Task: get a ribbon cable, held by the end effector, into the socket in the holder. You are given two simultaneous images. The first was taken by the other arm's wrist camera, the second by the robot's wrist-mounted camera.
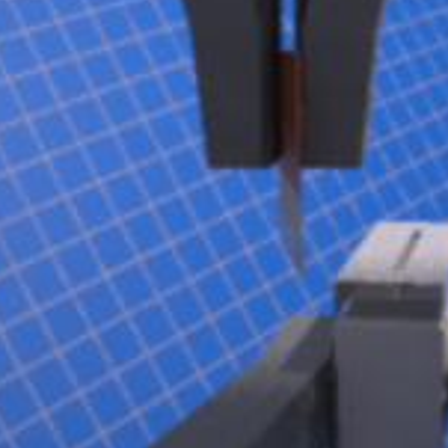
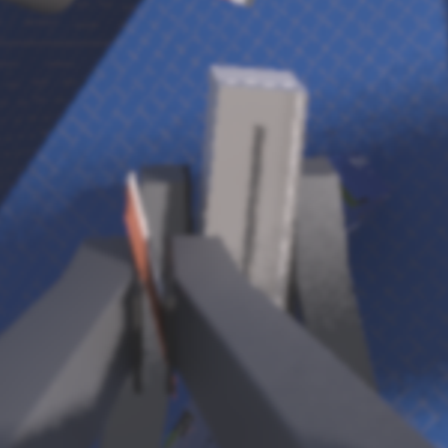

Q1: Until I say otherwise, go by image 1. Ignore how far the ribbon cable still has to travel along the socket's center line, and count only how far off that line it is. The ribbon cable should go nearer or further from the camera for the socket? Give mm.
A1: Further, 4 mm.
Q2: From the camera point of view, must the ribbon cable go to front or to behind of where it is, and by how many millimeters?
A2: To behind, 4 mm
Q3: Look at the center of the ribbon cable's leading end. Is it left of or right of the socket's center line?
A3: left
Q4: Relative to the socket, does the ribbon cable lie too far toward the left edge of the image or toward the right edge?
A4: It lies too far toward the left edge.
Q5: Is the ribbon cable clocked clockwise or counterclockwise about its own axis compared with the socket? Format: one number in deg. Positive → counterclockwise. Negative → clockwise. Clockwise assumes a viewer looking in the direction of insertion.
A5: 18.1
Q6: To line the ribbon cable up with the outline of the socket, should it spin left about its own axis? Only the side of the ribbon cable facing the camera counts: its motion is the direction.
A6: yes
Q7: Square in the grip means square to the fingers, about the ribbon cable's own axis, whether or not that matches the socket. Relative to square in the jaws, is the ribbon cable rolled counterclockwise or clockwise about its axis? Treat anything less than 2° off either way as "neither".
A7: counterclockwise
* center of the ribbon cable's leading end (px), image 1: (290, 254)
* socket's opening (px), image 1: (407, 248)
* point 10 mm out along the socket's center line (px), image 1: (407, 178)
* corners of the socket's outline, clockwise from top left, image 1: (412, 230), (422, 230), (400, 270), (389, 270)
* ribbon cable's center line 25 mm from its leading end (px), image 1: (288, 71)
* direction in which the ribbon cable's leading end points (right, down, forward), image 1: [0.00, 0.97, 0.22]
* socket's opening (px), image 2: (251, 214)
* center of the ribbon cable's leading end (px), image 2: (151, 249)
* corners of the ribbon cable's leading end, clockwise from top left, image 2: (129, 171), (133, 170), (172, 323), (168, 324)
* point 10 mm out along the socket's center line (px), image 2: (257, 232)
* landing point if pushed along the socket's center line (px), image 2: (151, 248)
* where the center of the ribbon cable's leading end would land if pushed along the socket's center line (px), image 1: (290, 255)
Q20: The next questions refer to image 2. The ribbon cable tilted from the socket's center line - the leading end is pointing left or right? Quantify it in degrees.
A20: 0.0°
